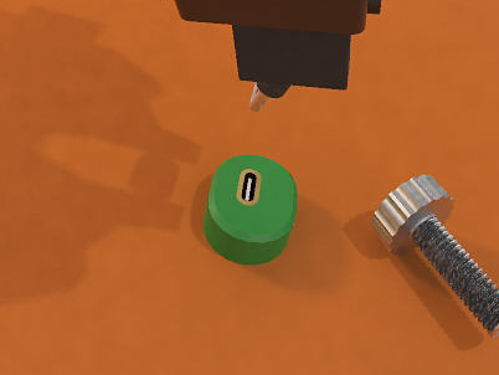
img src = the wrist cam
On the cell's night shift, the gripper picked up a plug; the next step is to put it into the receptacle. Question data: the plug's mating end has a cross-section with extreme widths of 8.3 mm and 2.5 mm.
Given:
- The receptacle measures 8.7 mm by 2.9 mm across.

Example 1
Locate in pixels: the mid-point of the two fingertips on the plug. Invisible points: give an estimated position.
[301, 38]

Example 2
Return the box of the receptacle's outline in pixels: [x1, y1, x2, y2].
[241, 172, 256, 201]

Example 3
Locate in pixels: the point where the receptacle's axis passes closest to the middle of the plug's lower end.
[273, 97]

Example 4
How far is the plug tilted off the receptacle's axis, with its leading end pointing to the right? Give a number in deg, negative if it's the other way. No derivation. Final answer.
-16

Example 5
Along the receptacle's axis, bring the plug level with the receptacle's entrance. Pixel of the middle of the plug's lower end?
[234, 187]

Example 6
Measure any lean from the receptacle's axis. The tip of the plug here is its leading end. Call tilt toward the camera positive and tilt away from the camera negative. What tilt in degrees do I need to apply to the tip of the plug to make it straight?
+7°

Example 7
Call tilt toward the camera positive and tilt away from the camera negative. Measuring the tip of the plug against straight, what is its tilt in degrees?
-7°

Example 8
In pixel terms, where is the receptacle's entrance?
[249, 186]

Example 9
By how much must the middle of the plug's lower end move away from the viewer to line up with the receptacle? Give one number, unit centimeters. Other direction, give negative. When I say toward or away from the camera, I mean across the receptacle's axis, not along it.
0.14

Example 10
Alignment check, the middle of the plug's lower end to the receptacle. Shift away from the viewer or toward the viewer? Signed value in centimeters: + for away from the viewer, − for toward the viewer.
0.14

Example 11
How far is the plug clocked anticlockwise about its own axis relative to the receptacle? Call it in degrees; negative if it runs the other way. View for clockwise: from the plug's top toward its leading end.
-3

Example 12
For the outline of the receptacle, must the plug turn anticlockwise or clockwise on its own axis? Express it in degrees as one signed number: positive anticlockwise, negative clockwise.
3

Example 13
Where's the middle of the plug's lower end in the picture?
[257, 97]

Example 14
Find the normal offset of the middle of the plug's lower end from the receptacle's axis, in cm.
0.35 cm
